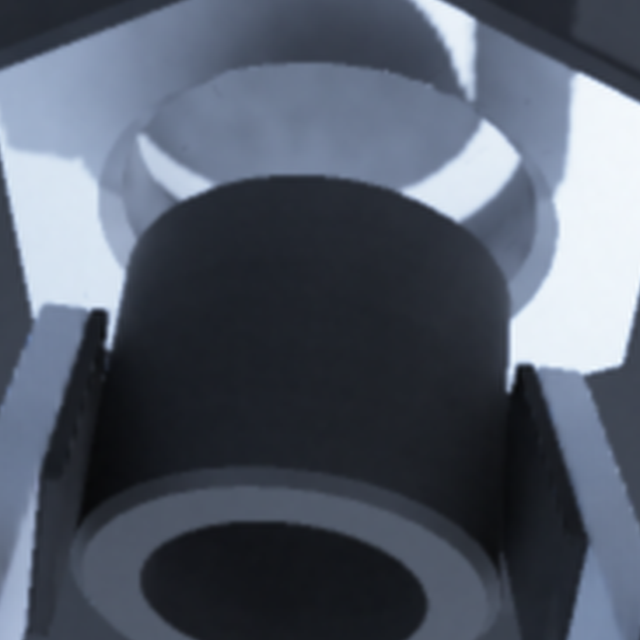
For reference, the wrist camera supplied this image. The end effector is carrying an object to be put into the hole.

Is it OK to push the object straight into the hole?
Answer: Yes. It's lined up and straight, so push it straight in.

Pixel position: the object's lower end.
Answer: [317, 305]

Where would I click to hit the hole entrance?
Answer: [326, 230]

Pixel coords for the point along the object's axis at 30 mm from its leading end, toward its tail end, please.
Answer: [283, 594]

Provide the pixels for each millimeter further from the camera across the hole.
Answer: 6.9

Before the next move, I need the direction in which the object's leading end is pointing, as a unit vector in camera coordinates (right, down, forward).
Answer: [0.10, -0.81, 0.58]

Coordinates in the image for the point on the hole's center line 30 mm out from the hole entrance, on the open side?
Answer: [294, 502]

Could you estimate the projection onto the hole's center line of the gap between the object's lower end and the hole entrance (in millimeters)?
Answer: 8.7 mm

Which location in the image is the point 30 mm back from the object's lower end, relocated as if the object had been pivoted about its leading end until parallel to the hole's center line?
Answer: [282, 594]

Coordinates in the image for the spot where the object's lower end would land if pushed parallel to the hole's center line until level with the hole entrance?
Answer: [325, 232]

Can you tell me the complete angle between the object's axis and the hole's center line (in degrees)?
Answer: 0°
